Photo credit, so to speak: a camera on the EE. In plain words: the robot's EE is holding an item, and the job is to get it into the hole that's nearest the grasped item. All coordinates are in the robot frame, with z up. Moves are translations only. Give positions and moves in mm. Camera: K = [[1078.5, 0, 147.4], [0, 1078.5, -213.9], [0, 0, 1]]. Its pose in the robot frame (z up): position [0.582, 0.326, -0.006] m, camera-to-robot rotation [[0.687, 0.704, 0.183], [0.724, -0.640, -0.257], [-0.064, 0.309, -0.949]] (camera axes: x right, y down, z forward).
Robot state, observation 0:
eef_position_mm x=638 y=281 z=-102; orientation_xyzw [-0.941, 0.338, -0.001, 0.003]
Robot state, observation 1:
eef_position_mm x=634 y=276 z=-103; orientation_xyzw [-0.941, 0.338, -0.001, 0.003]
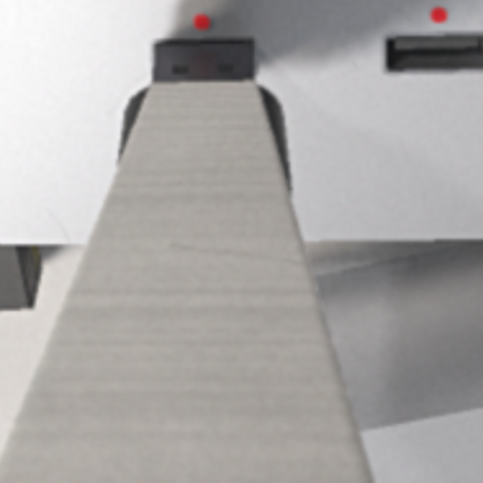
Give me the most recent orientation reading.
[-0.941, 0.338, -0.001, 0.003]
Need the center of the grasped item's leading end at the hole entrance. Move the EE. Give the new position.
x=634 y=276 z=-103
